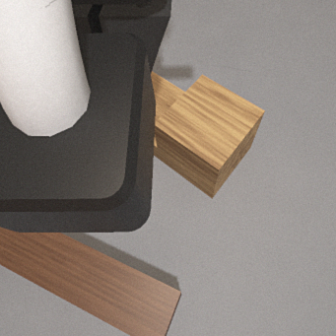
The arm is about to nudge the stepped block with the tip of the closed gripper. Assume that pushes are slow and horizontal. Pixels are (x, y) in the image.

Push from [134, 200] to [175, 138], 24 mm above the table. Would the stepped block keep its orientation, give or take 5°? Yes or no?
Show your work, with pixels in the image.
In the image, it goes mostly up.
The center of mass is at [186, 127]. Projected to the push's height, it's at [186, 120].
The push's line passes through the center of mass.
Pushing up, through the center of mass, slides it with almost no turn.
Answer: Yes
